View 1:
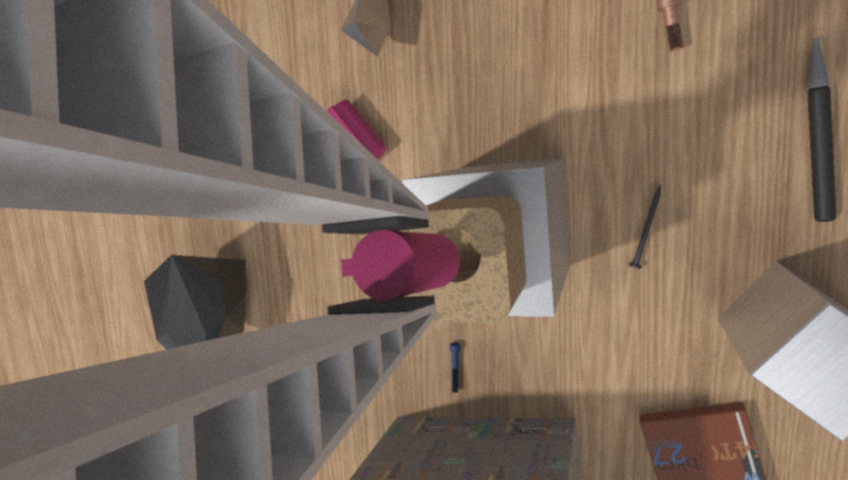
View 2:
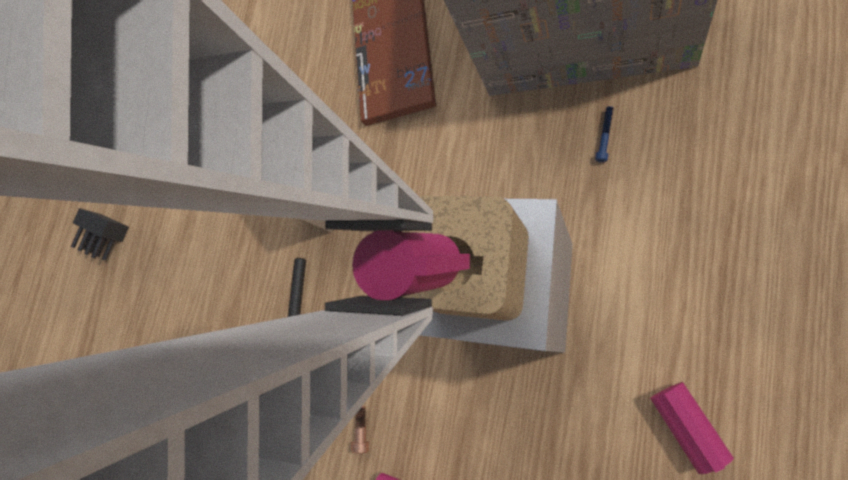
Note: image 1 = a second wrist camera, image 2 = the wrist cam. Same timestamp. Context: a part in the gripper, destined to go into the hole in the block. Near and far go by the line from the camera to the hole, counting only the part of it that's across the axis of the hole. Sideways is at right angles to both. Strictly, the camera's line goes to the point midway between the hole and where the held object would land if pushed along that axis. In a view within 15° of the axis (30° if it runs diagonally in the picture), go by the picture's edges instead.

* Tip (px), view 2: (434, 260)
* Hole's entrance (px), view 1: (453, 255)
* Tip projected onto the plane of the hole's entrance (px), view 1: (449, 249)

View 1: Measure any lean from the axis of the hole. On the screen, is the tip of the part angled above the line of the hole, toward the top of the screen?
No
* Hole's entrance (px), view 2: (447, 263)
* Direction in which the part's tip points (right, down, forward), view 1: [0.36, 0.01, 0.93]
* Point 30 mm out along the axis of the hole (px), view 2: (412, 243)
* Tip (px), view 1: (433, 260)
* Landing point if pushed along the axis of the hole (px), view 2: (450, 269)

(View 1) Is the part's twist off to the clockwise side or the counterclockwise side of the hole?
counterclockwise

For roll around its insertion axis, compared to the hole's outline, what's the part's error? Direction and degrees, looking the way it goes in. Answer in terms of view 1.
Counterclockwise 2°

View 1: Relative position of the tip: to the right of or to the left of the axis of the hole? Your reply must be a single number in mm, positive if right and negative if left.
-1.3

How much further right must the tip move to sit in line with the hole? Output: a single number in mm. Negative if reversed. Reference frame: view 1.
1.3
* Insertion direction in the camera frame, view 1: [0.34, -0.19, 0.92]
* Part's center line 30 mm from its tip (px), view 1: (387, 264)
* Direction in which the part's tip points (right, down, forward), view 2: [0.36, 0.01, 0.93]
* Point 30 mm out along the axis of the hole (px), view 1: (419, 281)
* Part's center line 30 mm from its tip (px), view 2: (388, 264)

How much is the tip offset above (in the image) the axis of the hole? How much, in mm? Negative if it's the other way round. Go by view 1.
1.7

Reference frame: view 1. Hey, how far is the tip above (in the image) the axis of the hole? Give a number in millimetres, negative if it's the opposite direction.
1.7

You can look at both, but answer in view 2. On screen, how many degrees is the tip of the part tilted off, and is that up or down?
11°, up
